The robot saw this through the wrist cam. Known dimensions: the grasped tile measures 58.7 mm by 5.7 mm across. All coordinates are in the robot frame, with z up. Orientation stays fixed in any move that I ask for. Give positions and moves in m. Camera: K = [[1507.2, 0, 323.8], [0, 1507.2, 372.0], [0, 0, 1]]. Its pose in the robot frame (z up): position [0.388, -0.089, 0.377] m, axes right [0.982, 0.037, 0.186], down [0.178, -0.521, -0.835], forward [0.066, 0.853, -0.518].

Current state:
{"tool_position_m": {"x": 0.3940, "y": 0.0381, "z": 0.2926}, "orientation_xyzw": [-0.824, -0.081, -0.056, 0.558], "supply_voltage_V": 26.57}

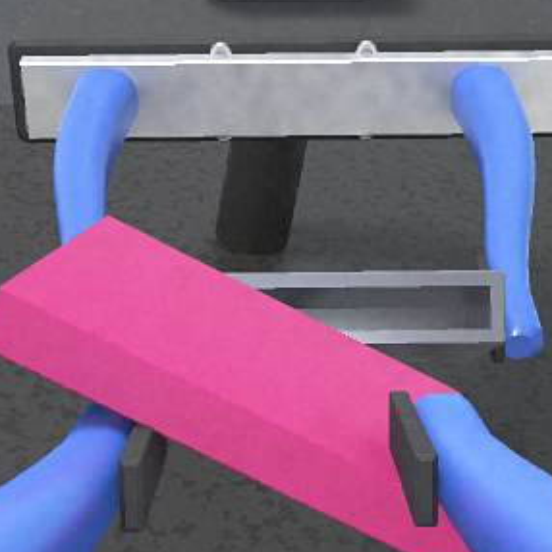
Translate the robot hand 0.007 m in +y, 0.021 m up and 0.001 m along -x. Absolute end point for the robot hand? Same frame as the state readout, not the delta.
{"x": 0.3930, "y": 0.0451, "z": 0.3136}
